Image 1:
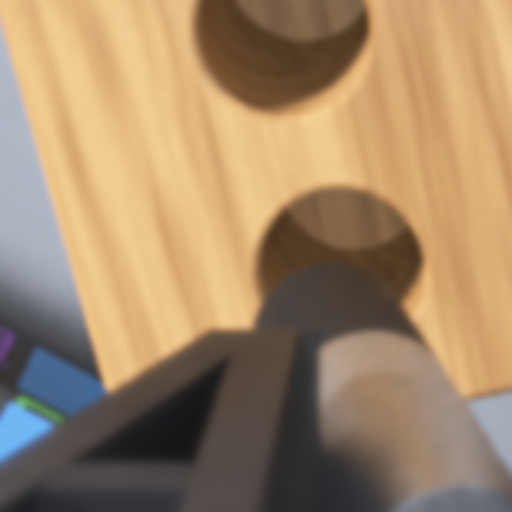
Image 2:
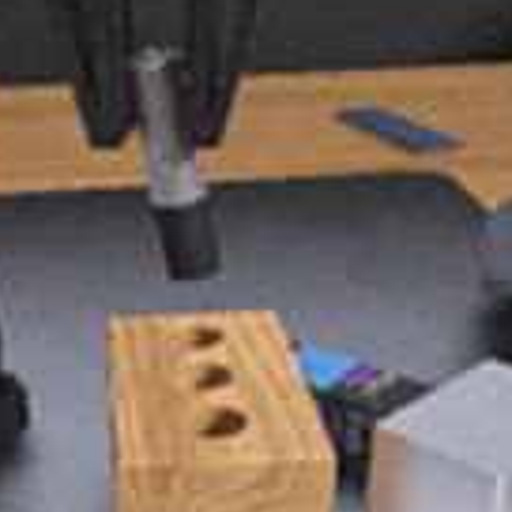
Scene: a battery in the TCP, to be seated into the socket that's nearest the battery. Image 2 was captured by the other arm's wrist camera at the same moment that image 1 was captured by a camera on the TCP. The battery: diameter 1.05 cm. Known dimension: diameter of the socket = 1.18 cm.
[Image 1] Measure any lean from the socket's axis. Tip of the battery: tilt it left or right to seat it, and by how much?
Right by 10.5°
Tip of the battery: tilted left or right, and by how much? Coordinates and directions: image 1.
Left by 10.5°
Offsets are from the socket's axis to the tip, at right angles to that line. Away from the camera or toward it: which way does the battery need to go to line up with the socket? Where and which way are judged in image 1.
toward
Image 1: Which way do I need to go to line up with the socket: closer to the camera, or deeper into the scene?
Closer to the camera.
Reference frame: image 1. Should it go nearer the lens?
Yes
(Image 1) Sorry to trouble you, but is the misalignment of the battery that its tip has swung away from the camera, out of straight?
Yes
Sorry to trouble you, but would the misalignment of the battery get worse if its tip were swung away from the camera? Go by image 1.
Yes
